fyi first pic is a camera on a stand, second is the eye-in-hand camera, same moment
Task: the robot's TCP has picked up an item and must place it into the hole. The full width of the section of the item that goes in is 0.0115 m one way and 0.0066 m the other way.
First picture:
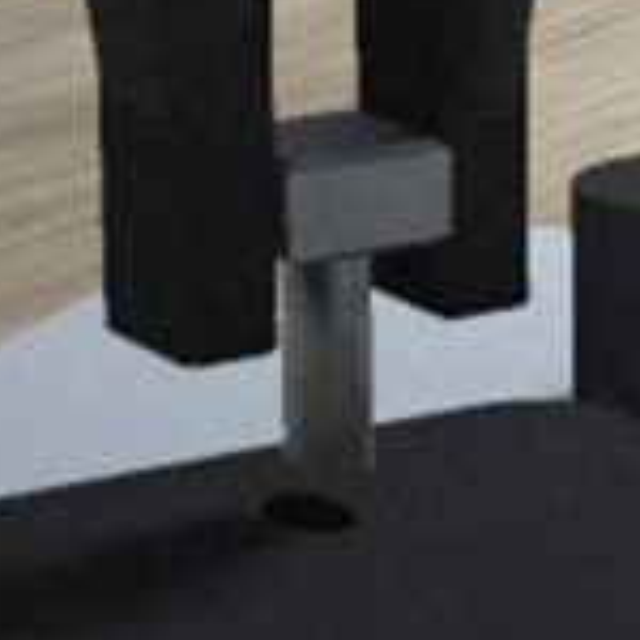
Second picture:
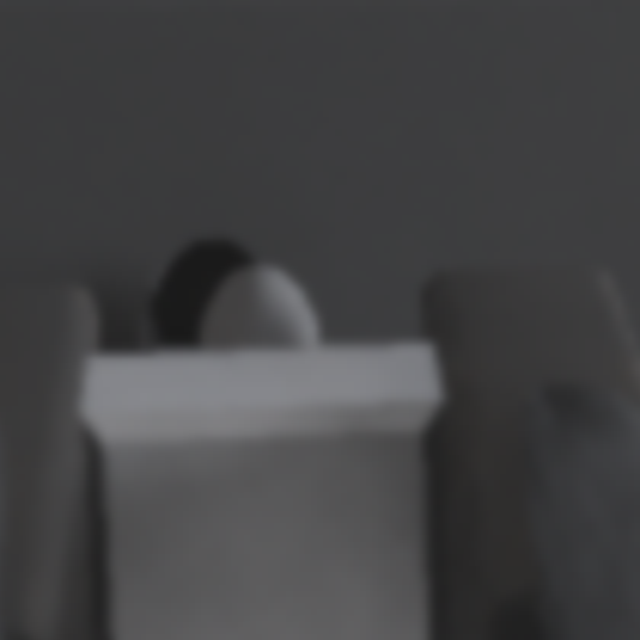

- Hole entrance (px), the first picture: (305, 512)
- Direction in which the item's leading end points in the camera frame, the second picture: [-0.01, -0.22, 0.98]
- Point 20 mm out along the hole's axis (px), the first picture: (301, 295)
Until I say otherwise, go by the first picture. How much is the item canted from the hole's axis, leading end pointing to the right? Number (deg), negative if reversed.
0
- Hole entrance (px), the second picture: (212, 346)
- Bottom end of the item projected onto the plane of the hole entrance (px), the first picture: (329, 505)
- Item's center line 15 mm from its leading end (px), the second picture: (264, 468)
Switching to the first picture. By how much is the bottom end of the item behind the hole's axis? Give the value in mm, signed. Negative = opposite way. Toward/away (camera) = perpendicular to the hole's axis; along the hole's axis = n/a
1.5
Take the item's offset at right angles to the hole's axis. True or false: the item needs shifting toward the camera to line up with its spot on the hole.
True
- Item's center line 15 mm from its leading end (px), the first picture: (325, 293)
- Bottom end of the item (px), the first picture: (328, 456)
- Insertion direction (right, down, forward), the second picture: [-0.01, -0.22, 0.98]
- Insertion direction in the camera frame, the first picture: [-0.01, 0.98, 0.20]
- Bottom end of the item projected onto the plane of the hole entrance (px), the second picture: (259, 341)
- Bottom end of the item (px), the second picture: (260, 368)
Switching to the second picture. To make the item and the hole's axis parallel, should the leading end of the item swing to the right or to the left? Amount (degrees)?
0 degrees
